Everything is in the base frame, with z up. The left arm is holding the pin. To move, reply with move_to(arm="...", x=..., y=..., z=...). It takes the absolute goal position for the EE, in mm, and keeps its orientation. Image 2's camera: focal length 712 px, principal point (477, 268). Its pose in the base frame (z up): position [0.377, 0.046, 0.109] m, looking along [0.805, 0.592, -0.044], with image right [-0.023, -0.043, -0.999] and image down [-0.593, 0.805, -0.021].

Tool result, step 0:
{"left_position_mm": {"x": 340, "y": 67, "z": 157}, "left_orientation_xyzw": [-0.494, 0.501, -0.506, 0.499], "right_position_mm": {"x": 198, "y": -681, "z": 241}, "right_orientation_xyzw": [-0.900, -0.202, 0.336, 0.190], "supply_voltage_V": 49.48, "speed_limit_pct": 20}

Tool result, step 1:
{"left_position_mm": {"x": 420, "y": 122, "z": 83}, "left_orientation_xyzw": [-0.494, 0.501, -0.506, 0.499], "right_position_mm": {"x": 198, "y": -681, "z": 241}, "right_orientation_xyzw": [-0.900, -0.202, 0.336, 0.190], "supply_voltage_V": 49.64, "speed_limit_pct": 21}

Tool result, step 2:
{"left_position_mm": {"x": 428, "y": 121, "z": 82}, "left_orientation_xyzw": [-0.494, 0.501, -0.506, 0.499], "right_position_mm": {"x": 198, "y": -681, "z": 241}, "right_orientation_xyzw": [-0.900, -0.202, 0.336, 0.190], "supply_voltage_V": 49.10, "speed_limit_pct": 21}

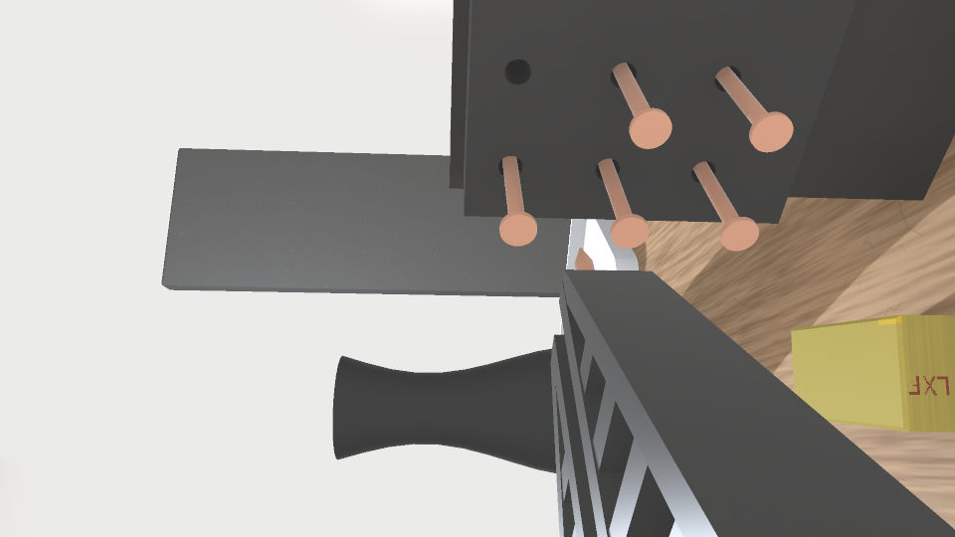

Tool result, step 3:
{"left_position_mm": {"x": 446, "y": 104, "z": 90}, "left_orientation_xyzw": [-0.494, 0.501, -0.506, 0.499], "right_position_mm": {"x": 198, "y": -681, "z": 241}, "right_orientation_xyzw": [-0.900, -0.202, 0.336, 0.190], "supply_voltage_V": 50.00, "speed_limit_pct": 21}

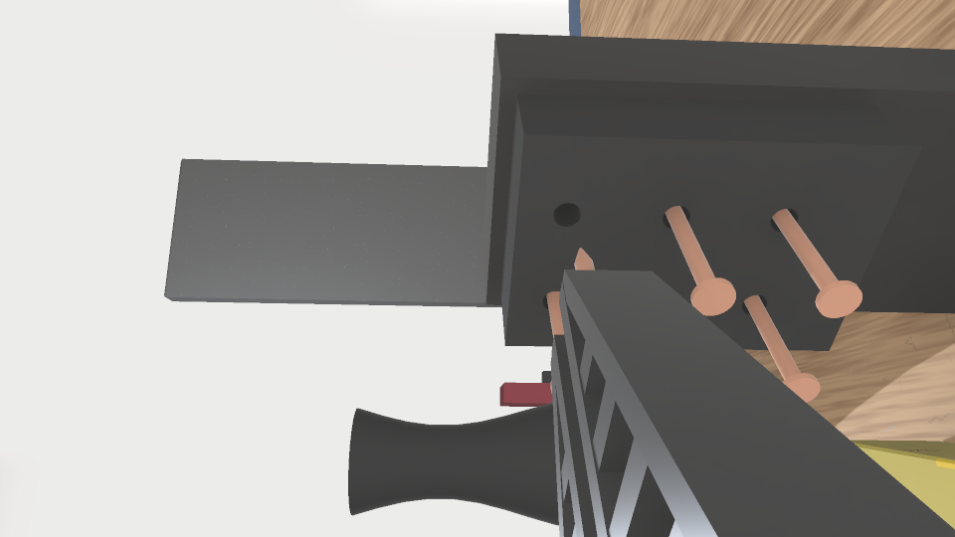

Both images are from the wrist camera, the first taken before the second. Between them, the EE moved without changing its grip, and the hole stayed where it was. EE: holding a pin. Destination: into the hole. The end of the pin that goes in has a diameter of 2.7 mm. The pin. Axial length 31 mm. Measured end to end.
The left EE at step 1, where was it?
{"x": 420, "y": 122, "z": 83}
